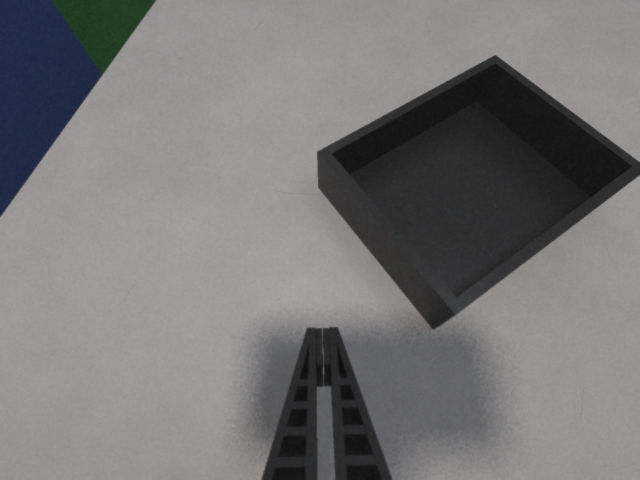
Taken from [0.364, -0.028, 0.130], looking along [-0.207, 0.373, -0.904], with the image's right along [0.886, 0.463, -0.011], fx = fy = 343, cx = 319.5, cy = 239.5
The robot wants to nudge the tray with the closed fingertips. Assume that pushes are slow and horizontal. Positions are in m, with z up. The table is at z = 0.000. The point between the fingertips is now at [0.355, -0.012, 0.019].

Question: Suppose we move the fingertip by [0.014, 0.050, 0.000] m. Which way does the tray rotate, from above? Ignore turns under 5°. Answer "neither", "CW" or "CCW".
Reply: neither

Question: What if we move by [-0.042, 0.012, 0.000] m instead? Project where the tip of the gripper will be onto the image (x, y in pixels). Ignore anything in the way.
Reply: [233, 253]

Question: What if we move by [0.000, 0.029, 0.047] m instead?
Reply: [380, 186]

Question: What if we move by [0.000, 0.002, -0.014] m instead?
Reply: [325, 340]

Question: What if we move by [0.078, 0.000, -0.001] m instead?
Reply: [578, 475]

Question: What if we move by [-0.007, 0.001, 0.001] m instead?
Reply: [306, 324]

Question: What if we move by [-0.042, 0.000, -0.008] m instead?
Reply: [221, 288]
